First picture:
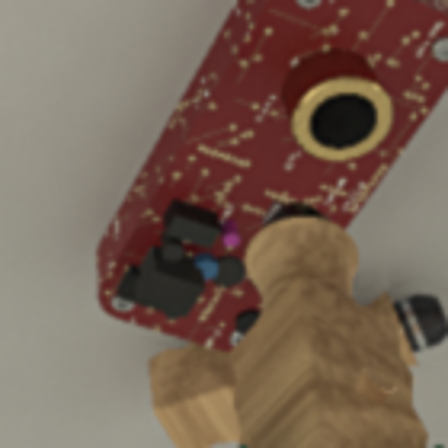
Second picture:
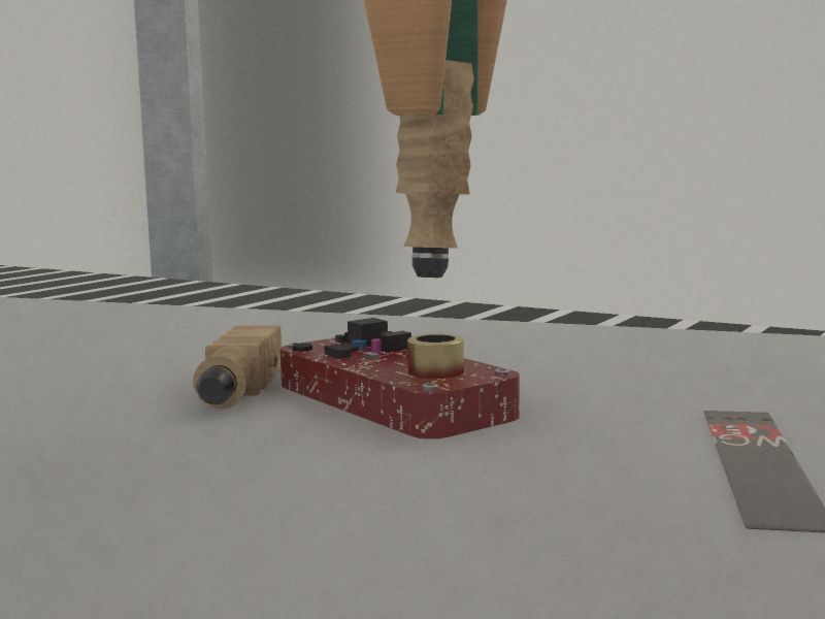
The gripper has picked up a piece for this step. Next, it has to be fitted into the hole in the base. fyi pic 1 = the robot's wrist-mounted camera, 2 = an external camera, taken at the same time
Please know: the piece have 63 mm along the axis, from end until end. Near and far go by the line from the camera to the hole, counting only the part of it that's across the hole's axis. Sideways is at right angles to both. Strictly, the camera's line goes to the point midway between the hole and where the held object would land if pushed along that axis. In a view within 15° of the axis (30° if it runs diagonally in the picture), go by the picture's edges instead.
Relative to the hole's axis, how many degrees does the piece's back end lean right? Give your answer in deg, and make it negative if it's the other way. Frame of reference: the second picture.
3
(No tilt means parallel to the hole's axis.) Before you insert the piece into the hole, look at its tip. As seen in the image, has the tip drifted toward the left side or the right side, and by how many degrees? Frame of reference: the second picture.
The left side, 3 degrees
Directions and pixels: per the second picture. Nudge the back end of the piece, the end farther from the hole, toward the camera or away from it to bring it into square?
Toward the camera
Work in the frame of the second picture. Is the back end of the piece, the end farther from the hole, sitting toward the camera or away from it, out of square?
Away from it
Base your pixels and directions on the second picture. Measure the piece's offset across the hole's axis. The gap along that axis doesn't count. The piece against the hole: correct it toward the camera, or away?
toward the camera
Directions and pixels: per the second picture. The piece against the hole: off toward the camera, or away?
away
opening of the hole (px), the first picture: (343, 121)
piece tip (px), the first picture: (295, 221)
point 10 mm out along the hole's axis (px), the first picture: (358, 157)
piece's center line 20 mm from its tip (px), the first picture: (309, 314)
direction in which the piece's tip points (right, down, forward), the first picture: [0.10, -0.51, 0.85]
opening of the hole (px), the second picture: (435, 338)
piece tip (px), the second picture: (429, 277)
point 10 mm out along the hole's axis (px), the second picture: (435, 304)
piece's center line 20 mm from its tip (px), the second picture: (431, 210)
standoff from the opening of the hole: 16 mm
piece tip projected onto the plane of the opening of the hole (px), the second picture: (430, 330)
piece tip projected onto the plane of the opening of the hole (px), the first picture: (276, 158)
